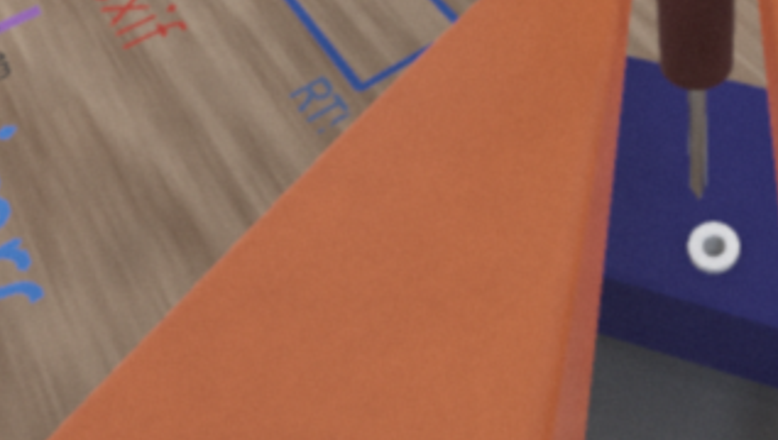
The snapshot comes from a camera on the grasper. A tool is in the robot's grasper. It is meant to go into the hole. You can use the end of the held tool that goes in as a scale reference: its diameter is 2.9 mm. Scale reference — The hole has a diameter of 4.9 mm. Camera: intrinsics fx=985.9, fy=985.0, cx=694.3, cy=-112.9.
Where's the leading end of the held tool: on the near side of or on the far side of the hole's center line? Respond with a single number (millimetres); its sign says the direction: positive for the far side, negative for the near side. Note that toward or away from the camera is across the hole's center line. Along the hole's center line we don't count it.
-11
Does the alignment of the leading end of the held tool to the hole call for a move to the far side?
yes
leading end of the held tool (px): [698, 198]
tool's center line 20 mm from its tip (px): [697, 127]
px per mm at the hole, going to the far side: 4.5
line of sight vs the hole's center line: 30°
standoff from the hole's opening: 34 mm
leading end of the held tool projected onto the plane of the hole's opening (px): [698, 295]
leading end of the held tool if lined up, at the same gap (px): [715, 146]
